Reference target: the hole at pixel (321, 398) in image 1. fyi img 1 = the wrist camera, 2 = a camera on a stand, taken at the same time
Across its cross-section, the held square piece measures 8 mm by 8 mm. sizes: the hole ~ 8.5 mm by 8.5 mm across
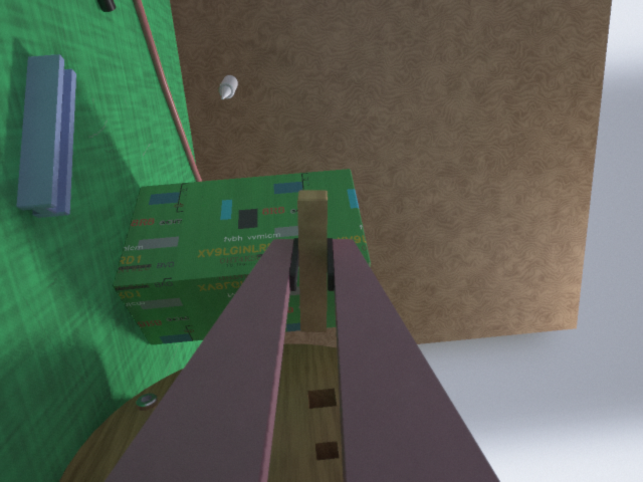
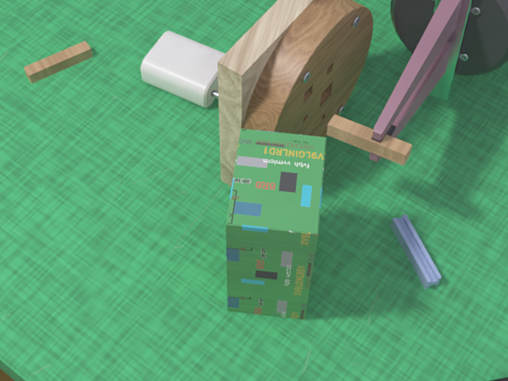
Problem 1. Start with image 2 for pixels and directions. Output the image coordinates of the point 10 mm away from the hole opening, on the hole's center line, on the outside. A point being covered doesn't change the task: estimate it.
[324, 102]
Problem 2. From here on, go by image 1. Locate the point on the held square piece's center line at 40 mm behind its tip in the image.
[312, 205]
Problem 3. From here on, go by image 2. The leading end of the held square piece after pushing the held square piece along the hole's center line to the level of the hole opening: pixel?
[297, 106]
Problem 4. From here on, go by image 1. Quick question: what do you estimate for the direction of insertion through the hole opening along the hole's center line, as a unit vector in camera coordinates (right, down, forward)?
[0.07, 0.94, 0.33]
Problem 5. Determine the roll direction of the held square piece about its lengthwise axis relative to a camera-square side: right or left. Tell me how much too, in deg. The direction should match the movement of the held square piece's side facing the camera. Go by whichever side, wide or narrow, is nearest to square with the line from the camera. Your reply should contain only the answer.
left, 1 deg
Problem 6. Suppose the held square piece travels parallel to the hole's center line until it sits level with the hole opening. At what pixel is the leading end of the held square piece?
[318, 378]
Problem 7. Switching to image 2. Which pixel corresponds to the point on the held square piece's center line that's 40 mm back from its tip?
[402, 152]
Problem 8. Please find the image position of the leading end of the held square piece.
[330, 124]
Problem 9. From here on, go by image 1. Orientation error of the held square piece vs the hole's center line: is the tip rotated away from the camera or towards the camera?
away
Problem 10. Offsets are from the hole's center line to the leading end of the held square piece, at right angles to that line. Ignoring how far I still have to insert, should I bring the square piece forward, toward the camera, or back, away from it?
I should bring it forward.
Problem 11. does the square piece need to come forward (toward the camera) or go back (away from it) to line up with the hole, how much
forward, 9.9 mm
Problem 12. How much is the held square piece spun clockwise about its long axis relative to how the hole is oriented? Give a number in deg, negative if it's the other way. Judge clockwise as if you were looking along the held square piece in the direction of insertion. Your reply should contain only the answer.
4
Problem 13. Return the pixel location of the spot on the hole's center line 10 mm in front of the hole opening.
[319, 370]
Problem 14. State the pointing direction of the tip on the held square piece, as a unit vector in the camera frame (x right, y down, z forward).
[0.00, 0.90, 0.43]
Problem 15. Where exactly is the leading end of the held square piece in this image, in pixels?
[313, 324]
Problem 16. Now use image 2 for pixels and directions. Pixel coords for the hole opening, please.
[308, 93]
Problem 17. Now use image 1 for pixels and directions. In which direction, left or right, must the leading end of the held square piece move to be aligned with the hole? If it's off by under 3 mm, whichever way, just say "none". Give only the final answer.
none
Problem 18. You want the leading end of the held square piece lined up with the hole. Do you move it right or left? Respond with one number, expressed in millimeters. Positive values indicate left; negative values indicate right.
-0.5
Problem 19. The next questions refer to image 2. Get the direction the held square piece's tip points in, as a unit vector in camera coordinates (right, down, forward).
[-0.87, -0.38, 0.31]
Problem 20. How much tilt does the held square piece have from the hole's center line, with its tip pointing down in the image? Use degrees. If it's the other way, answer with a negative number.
7
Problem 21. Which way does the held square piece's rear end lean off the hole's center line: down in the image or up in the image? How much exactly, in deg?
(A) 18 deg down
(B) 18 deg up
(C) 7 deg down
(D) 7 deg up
D
